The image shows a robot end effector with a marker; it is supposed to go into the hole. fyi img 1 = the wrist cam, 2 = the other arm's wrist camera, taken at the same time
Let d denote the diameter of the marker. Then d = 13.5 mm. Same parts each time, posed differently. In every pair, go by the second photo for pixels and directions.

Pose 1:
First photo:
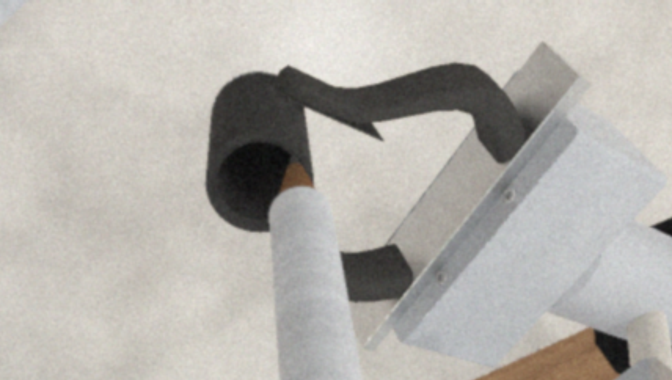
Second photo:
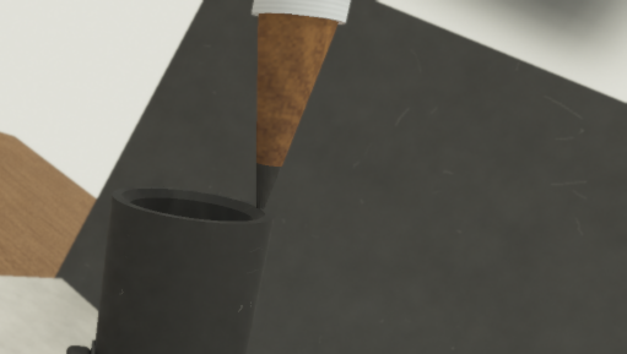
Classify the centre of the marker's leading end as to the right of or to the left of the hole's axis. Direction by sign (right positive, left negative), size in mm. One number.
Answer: +11

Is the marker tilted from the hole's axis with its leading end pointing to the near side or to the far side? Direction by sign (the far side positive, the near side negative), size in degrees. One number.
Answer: +0.5

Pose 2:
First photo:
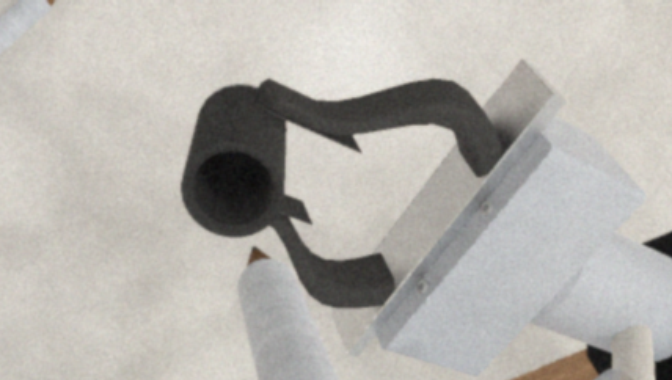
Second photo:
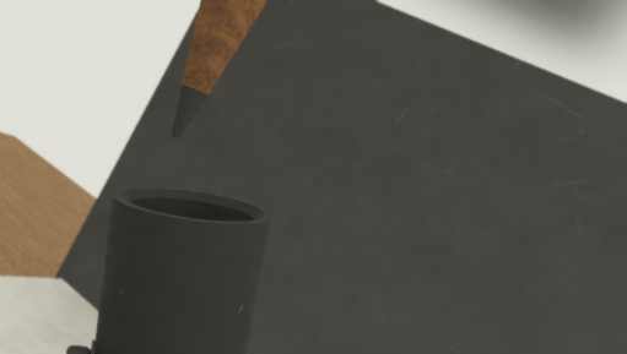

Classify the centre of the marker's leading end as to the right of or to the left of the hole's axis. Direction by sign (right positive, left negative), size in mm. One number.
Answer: -4

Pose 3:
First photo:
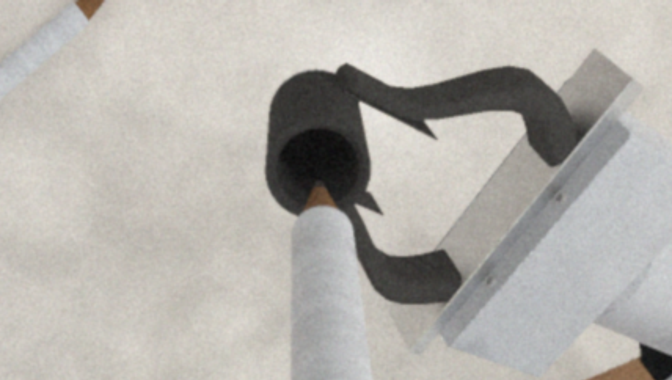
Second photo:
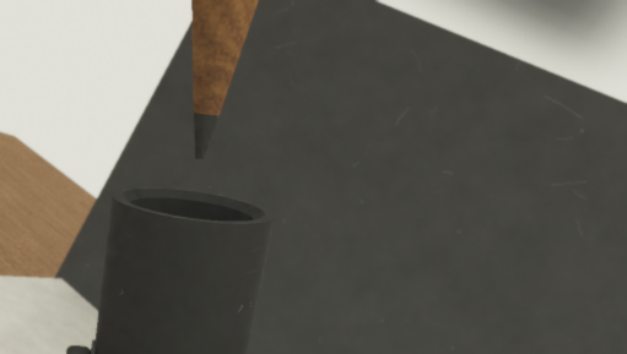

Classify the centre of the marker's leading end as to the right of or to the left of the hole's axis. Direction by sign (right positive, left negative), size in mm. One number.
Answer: 0

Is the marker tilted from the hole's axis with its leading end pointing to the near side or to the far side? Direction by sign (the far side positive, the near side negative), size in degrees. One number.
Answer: 0.0
